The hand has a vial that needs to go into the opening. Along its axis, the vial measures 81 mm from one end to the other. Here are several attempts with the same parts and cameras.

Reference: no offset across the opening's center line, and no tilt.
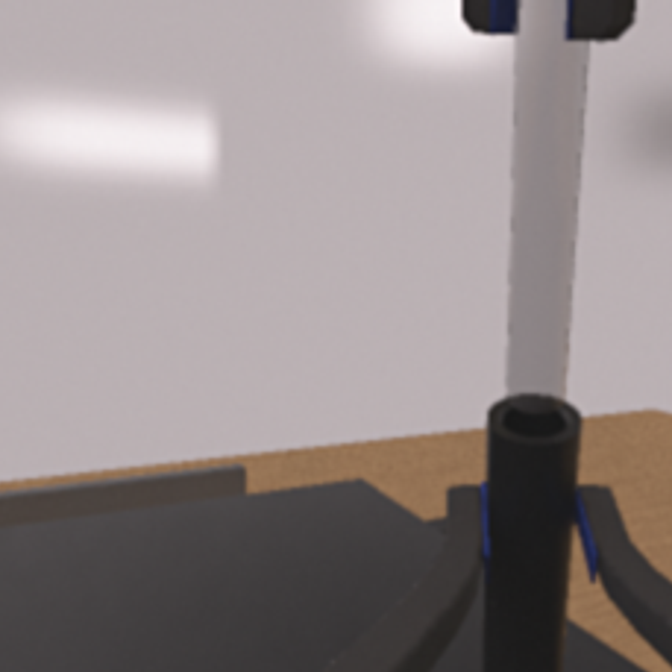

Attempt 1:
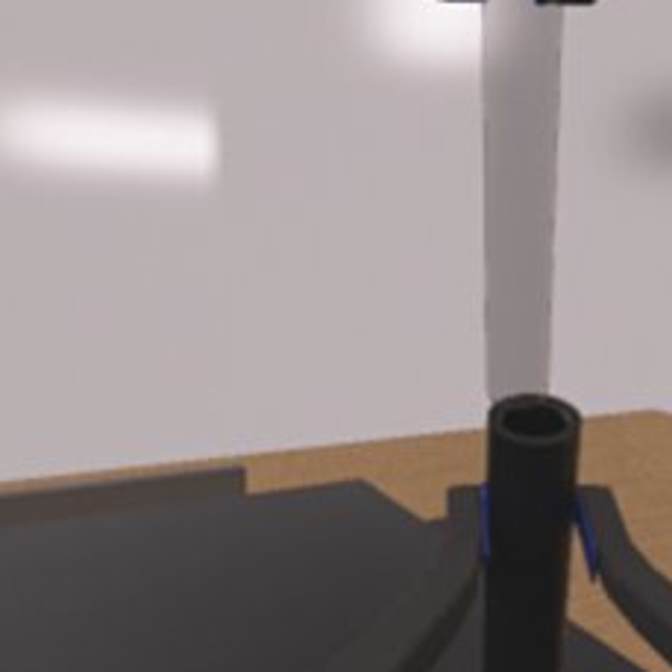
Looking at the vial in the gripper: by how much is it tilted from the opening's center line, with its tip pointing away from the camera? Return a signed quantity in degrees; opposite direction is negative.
+2
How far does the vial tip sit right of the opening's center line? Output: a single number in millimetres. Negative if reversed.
-3
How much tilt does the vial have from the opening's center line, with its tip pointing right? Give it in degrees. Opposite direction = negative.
+1
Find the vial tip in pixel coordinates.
(517, 394)
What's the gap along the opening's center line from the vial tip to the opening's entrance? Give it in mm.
8 mm

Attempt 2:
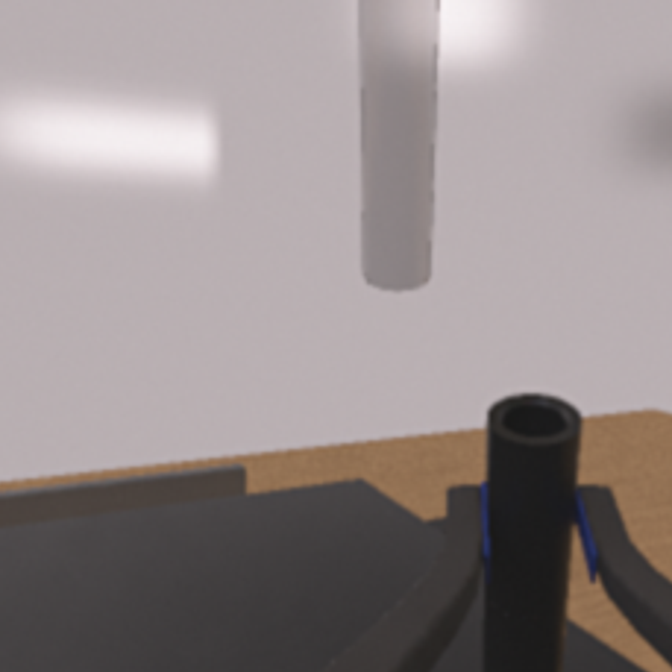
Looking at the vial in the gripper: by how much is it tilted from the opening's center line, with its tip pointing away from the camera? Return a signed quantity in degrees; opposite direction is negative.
+1
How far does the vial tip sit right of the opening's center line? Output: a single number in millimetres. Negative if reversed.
-21
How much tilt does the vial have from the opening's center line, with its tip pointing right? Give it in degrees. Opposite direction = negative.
-3
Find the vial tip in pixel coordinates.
(396, 279)
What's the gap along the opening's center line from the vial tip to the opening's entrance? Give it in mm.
27 mm

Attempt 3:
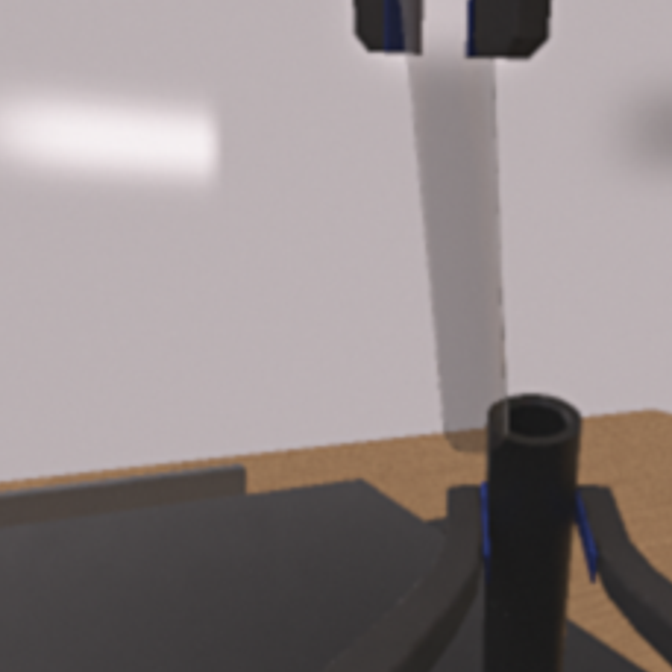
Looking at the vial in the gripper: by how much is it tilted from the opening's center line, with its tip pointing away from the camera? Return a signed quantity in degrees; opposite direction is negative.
+7
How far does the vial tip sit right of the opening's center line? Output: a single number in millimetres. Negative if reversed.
-9
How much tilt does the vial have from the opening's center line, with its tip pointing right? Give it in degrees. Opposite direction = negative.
+3
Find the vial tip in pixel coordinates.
(476, 434)
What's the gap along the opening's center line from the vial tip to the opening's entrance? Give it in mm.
3 mm

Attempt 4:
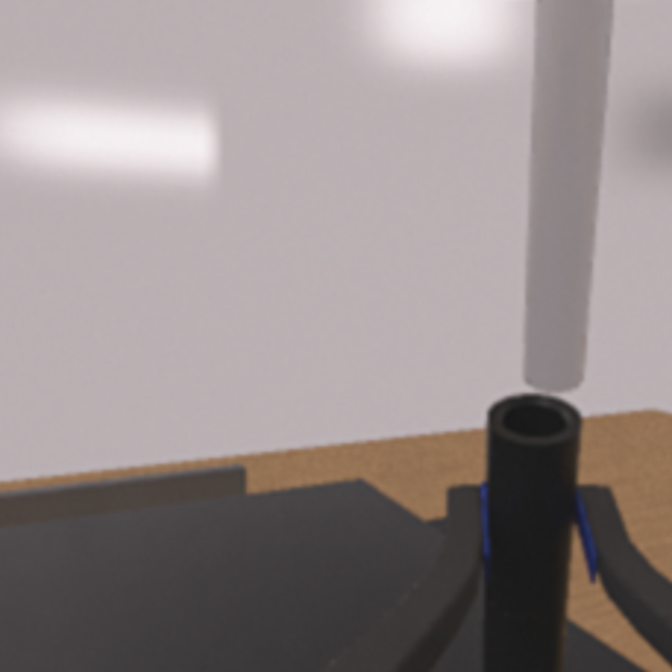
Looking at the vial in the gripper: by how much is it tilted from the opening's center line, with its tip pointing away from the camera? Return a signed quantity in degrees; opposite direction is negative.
0
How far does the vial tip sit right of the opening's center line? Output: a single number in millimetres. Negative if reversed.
+3
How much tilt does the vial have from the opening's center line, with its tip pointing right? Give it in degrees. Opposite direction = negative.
0
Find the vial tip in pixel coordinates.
(552, 379)
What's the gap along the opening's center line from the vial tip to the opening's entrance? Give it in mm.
9 mm
